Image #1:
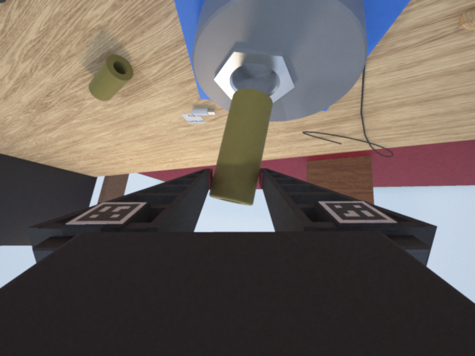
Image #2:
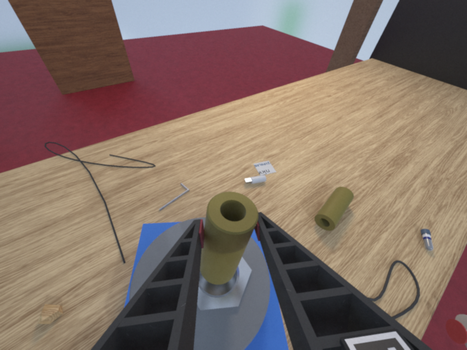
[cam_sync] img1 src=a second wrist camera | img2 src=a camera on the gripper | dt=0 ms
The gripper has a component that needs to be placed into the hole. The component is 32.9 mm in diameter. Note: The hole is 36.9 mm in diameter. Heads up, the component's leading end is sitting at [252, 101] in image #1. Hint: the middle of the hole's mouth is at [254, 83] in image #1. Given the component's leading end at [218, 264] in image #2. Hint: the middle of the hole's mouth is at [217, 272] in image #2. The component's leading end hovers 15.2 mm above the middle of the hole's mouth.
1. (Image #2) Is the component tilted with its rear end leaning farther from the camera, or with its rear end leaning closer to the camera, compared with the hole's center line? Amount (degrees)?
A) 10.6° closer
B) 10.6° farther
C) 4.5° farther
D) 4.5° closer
C

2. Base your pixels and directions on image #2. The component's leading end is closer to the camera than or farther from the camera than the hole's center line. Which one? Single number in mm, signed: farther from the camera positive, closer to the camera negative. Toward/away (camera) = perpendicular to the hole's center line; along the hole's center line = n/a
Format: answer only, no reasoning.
2.3

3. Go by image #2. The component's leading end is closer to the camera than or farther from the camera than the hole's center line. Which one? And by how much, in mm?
2.3 mm farther

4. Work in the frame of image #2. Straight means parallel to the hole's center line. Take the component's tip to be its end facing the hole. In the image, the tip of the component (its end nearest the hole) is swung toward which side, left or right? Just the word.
left
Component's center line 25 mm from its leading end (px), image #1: [246, 130]
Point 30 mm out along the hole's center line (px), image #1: [251, 116]
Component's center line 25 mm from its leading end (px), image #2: [221, 252]
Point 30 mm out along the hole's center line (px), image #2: [218, 261]
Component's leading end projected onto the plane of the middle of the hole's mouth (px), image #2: [217, 270]
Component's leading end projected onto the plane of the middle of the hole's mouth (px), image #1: [253, 85]

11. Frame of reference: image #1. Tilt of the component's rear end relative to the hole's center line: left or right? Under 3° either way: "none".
Left

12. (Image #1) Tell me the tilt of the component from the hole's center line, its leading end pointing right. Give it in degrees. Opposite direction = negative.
6.2

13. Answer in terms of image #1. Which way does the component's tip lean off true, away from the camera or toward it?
Toward

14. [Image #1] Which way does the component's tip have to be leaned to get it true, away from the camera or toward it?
Away
